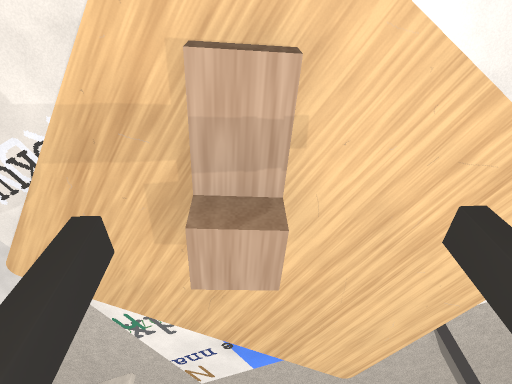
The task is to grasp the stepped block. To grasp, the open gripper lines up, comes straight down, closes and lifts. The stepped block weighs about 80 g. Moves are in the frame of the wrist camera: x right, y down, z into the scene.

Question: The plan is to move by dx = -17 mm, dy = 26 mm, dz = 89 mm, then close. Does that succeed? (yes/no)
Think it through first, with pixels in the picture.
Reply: Open fingertips: [152, 257] and [329, 252]
Their height above the table: 15 mm
Way in: clear.
The fingers overlap it by 26 mm from their tips.
Width at the pads: 47 mm
Once gripped, the pads press on it head-on.
Weight: about 80 g
Center of mass: [238, 198], 41 mm horizontally from the middle of where it's gripped
The pads can hold that.
Answer: yes
